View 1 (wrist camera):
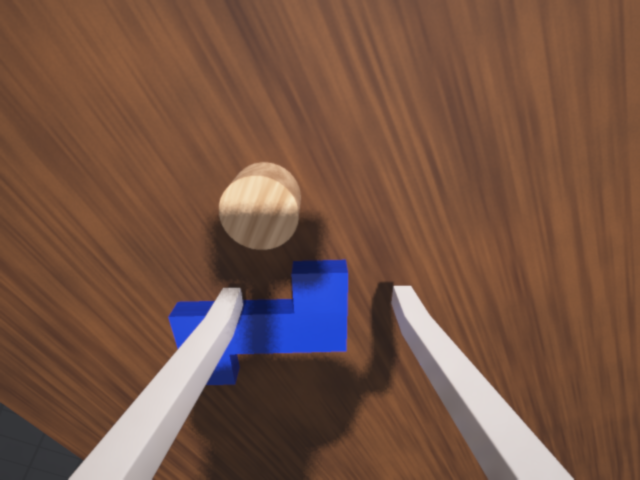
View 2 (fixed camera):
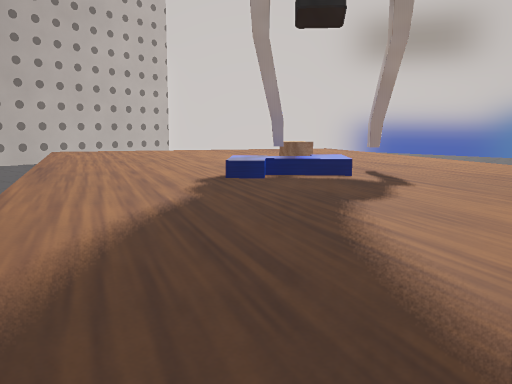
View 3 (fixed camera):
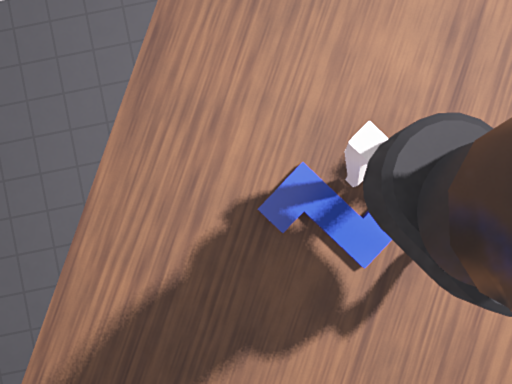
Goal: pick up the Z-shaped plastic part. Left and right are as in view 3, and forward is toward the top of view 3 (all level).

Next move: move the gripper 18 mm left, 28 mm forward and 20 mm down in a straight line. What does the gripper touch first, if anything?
The Z-shaped plastic part
